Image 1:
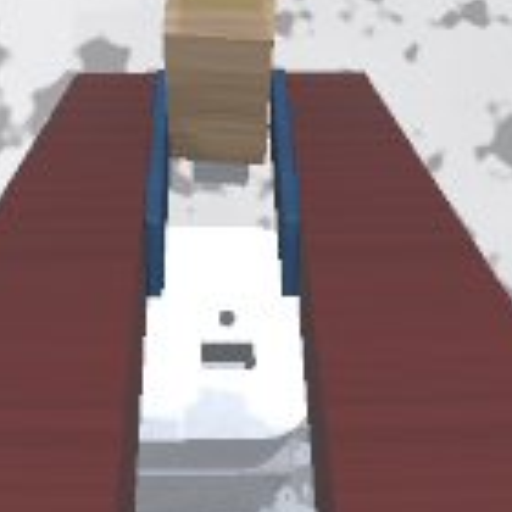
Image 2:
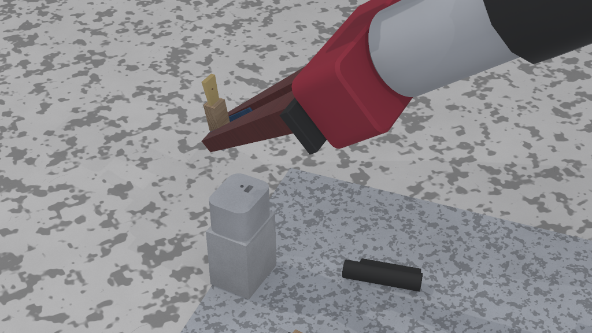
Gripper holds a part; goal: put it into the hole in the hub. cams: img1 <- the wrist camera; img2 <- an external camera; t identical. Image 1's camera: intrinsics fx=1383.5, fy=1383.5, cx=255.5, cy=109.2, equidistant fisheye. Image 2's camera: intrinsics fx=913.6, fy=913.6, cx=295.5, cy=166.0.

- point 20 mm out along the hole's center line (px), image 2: (247, 161)
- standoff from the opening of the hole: 28 mm
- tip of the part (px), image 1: (220, 173)
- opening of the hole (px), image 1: (228, 354)
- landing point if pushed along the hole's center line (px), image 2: (227, 185)
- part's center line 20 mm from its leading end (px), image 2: (218, 119)
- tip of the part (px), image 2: (224, 147)
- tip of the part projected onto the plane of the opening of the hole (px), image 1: (197, 257)
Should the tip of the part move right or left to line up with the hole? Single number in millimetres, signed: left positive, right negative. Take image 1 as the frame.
-7
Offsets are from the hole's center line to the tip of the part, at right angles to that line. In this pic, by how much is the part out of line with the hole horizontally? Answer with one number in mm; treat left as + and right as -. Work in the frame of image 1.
+7 mm
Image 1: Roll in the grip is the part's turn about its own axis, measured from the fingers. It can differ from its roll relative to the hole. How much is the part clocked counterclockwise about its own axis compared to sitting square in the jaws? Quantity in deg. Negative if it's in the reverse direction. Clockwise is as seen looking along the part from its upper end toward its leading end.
-5
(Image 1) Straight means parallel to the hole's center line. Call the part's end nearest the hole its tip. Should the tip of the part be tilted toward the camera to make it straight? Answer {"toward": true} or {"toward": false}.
{"toward": false}
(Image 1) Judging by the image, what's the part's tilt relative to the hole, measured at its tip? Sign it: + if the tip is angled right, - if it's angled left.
7°
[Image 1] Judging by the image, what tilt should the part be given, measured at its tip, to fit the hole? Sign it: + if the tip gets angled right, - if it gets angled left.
-7°
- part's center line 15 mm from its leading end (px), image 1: (220, 100)
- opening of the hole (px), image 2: (248, 188)
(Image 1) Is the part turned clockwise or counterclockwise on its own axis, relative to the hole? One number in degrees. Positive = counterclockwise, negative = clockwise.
-6
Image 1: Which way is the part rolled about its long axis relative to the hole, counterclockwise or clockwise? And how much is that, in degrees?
6° clockwise
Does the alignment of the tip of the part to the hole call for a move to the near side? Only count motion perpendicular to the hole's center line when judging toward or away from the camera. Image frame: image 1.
yes
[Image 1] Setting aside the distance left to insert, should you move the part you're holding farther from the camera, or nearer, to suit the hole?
Nearer
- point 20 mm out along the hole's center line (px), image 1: (248, 307)
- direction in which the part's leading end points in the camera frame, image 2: [0.14, 0.76, 0.64]
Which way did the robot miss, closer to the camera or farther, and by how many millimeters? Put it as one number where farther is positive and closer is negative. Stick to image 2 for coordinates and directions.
+4 mm
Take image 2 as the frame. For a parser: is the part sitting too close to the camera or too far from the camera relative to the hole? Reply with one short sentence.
It is too far from the camera.
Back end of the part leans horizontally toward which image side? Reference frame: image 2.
Left
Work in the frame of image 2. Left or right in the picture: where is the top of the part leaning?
Left
